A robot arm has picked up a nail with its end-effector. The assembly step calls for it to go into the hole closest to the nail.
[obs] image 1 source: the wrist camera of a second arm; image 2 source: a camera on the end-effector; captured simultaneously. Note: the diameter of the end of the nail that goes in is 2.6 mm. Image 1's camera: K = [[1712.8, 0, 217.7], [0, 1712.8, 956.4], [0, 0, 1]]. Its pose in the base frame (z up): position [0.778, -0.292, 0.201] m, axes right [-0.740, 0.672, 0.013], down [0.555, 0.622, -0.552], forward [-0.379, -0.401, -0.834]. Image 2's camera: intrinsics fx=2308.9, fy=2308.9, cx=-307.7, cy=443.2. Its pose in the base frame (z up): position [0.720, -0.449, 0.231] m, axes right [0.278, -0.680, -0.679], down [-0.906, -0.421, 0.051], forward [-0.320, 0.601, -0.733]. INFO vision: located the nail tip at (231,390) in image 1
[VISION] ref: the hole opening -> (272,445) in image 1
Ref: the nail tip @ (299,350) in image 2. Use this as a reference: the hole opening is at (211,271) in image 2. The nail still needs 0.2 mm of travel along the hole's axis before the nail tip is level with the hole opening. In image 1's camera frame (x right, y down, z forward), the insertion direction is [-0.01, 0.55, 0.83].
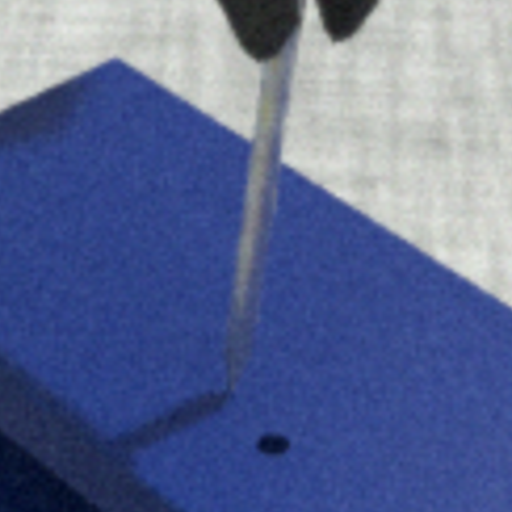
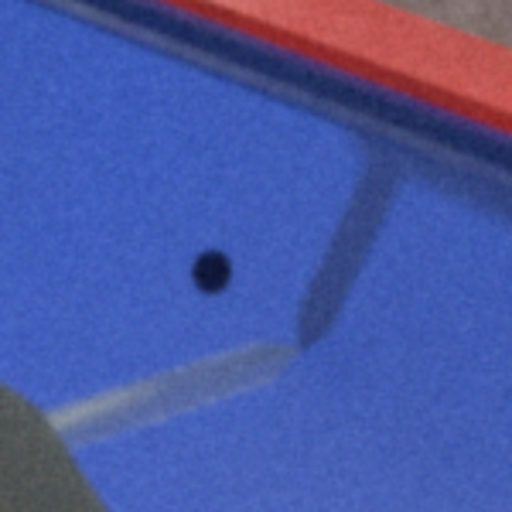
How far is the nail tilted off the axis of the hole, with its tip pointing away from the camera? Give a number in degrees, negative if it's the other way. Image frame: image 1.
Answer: -7

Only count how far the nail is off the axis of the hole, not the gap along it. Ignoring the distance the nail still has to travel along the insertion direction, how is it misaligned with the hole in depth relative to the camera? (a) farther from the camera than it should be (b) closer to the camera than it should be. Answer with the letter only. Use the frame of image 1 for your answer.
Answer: a

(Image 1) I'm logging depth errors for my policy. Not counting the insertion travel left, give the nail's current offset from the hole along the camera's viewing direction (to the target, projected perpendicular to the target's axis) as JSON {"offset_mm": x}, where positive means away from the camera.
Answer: {"offset_mm": 7.1}

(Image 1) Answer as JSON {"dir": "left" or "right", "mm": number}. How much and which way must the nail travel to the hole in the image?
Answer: {"dir": "right", "mm": 3.8}

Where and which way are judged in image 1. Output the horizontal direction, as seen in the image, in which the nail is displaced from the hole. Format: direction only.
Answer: left

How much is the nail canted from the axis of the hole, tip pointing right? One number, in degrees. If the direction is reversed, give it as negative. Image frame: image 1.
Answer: -6

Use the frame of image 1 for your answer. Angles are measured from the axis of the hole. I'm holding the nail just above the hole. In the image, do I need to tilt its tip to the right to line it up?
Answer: Yes
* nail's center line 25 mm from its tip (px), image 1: (273,110)
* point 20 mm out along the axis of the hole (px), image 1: (283,241)
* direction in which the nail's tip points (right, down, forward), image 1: [-0.13, 0.64, 0.76]
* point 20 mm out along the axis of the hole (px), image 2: (34,270)
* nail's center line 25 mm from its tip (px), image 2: (60,429)
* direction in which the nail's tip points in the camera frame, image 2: [0.71, -0.20, 0.68]
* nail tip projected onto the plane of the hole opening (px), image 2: (300,350)
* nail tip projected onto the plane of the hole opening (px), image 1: (231,391)
